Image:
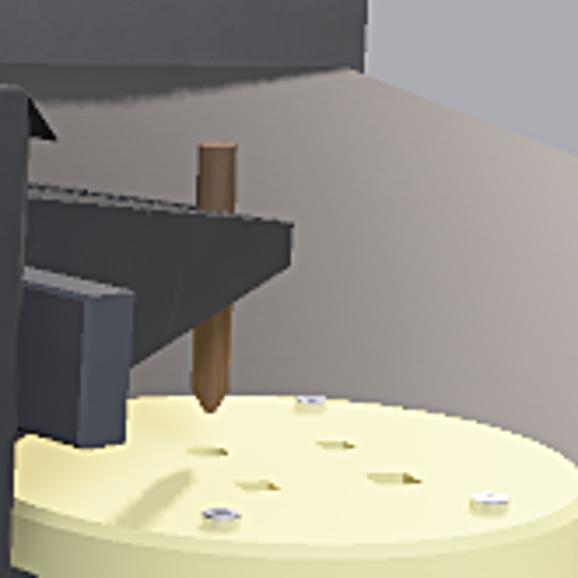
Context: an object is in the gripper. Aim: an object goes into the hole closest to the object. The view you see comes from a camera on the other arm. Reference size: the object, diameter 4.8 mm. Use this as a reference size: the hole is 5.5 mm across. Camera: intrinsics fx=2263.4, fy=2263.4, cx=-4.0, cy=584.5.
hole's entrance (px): [206, 451]
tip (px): [209, 412]
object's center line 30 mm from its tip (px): [216, 173]
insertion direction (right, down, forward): [-0.02, 0.96, 0.29]
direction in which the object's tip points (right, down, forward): [0.00, 0.95, 0.32]
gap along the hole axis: 5 mm
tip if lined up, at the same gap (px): [208, 412]
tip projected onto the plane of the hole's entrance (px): [208, 451]
